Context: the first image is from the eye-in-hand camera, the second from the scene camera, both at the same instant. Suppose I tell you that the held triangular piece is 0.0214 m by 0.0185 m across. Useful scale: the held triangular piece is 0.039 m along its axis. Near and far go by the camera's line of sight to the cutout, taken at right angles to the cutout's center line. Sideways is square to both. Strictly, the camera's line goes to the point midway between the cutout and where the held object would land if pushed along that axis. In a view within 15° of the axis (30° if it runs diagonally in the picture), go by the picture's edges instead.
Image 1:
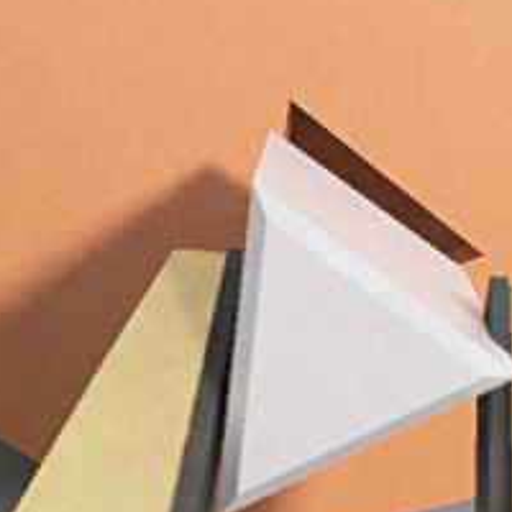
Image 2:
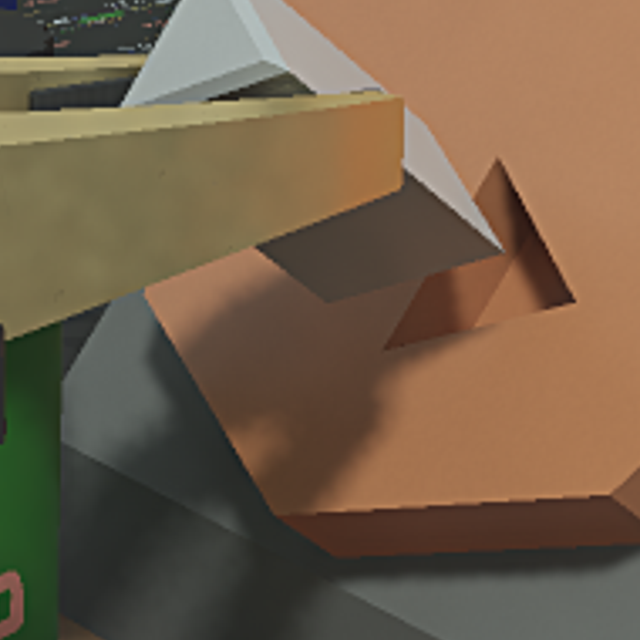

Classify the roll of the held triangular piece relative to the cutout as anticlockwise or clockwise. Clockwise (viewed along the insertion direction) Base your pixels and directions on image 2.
Anticlockwise
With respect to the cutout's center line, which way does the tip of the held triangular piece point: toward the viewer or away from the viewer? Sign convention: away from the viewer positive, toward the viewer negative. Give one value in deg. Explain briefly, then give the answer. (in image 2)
Tip at (425, 232)
30 mm back along its center line: (249, 87)
If it were straight, that would be at (240, 82)
The difference has a component of 9.6 px toward the viewer
At about 6.2 px/mm, that's 9.6 / 6.2 = 1.5 mm
Its rear end leans asin(1.5 / 30) = 3° that way, so its tip points away from the viewer
So: 3
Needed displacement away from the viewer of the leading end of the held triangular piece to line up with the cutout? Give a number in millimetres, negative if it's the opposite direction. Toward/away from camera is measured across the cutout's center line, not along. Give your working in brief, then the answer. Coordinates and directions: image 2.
Tip at (425, 232), cutout at (483, 269)
Gap along the axis ≈ 8.6 mm
Pushed straight in, it lands at (474, 271)
Its miss has a component of 5.8 px away from the viewer
Scale that way ≈ 6.54 px/mm
Offset = 5.8 / 6.54 = 0.9 mm
So: -0.9
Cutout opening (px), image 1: (341, 233)
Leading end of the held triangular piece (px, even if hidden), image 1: (326, 253)
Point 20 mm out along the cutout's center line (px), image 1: (333, 271)
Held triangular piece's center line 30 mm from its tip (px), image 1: (329, 330)
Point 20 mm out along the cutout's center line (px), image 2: (367, 174)
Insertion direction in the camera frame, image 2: [0.67, 0.46, 0.58]
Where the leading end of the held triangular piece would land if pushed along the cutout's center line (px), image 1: (330, 238)
